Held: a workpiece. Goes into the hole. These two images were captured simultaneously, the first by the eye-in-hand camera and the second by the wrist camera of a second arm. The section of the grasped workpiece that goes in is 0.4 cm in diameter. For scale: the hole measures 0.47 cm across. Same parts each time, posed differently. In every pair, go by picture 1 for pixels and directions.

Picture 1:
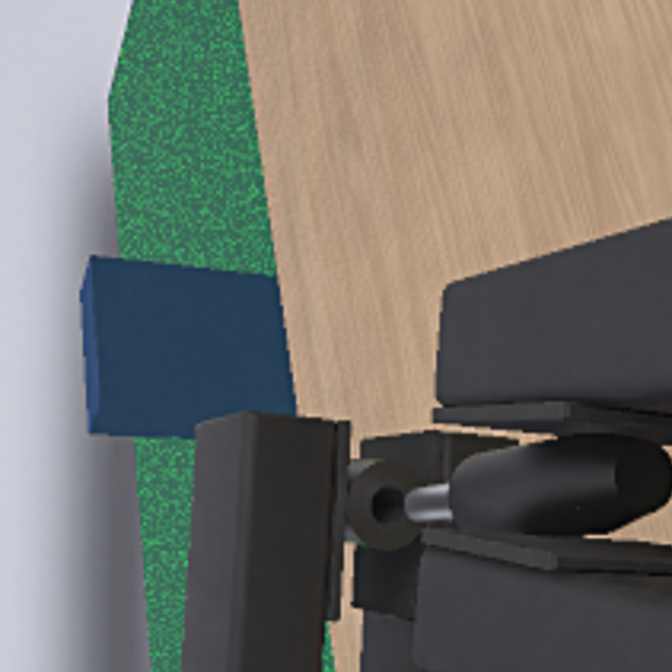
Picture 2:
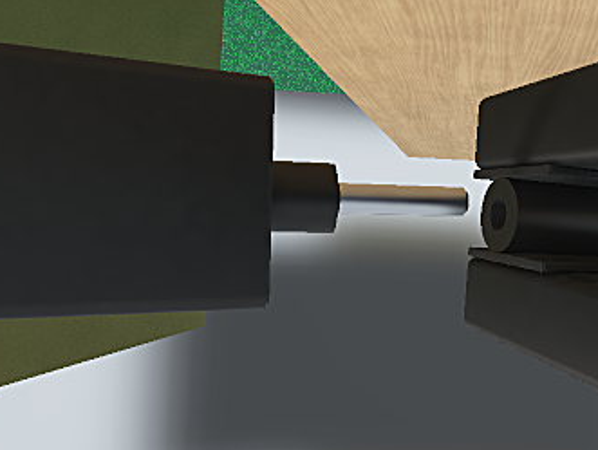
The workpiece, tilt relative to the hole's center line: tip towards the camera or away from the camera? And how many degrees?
3° away
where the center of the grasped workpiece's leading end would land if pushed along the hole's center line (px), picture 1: (400, 502)

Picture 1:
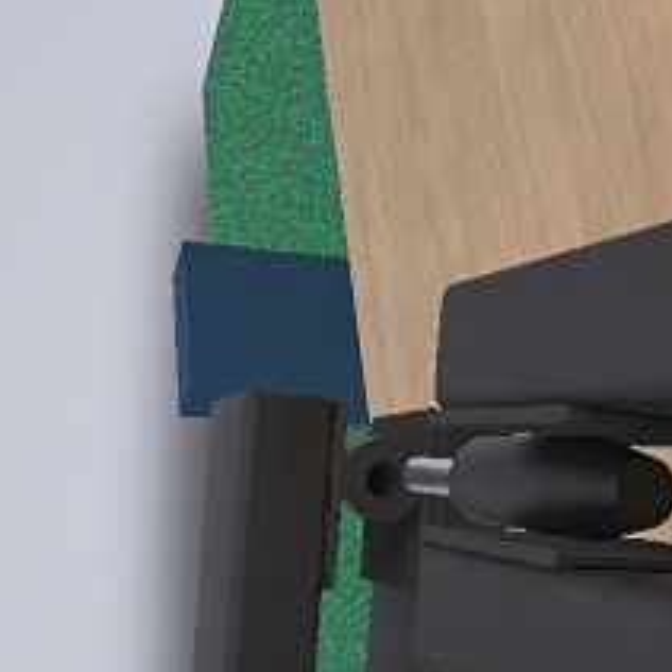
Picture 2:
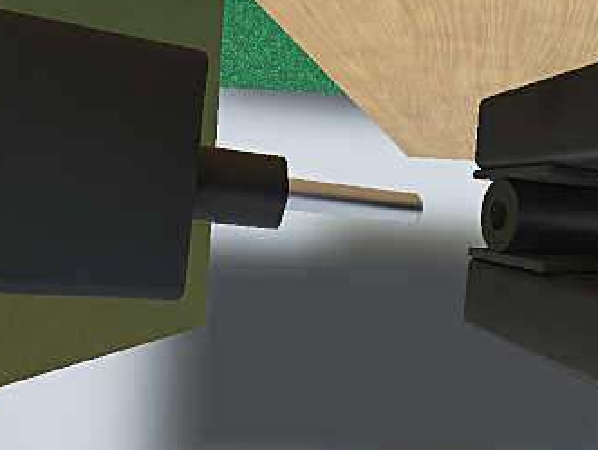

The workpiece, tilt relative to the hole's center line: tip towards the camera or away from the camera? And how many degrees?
2° towards
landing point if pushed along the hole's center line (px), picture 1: (384, 469)

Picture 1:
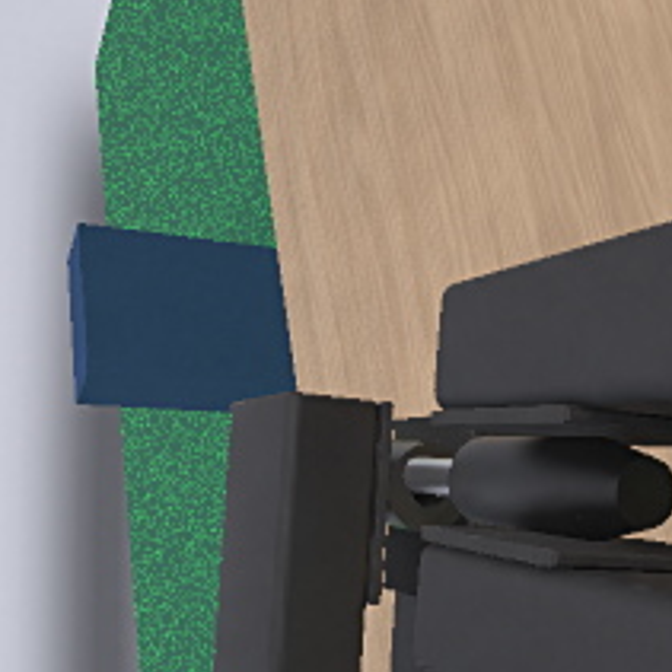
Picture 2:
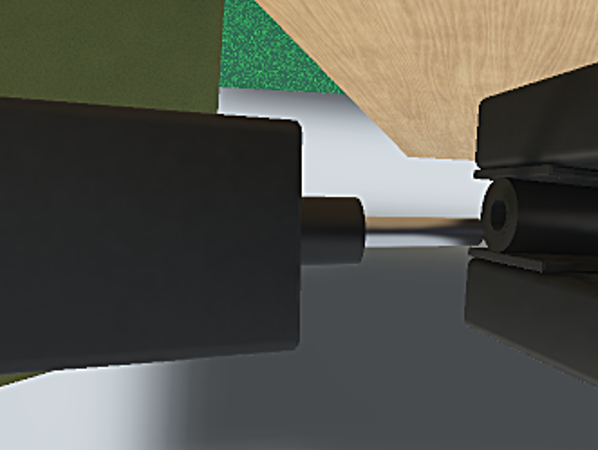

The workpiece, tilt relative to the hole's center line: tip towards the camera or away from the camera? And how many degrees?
3° away
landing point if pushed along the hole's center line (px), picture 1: (410, 473)

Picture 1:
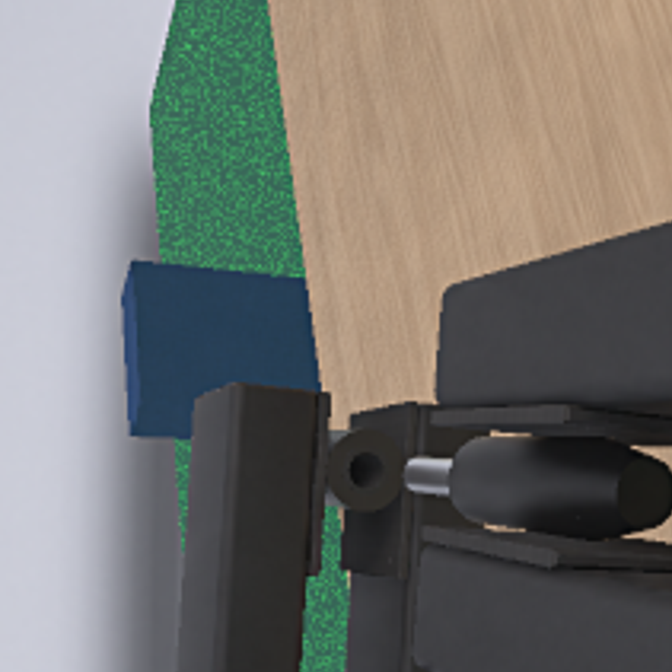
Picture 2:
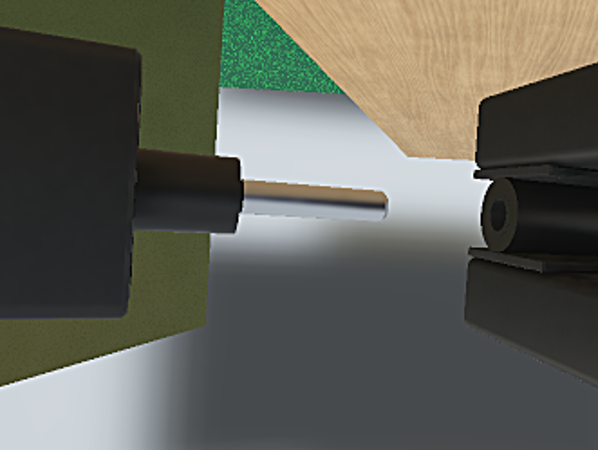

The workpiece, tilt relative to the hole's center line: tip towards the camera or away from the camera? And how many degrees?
0°
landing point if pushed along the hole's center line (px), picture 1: (366, 470)
